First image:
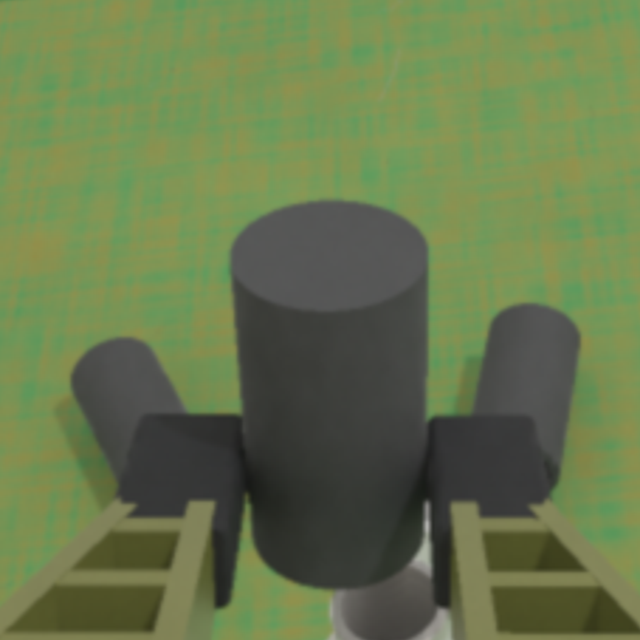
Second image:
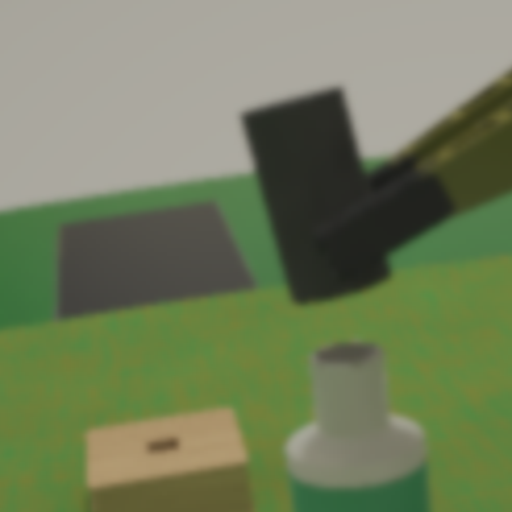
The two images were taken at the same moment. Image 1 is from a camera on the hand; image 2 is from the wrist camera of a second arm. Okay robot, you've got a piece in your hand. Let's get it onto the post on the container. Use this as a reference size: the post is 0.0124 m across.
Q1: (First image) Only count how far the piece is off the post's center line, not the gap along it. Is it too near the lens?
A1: No

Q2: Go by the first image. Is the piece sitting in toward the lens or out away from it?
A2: out

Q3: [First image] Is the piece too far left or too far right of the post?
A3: left

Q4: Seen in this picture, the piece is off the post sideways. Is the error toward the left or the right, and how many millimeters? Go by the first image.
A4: Toward the left, 3.3 mm

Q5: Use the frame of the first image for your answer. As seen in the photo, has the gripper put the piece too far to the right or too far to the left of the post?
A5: It has put it too far to the left.

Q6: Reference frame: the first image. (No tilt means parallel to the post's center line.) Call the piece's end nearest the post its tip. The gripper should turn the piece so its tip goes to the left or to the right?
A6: So the tip goes to the right.

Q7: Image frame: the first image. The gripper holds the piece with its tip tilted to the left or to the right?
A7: The tip is tilted to the left.

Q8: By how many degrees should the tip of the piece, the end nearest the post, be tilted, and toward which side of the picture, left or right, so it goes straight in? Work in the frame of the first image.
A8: 9° to the right

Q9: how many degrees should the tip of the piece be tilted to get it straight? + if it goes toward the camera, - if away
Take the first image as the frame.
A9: -8°

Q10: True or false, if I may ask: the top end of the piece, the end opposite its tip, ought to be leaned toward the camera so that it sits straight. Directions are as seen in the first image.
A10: True
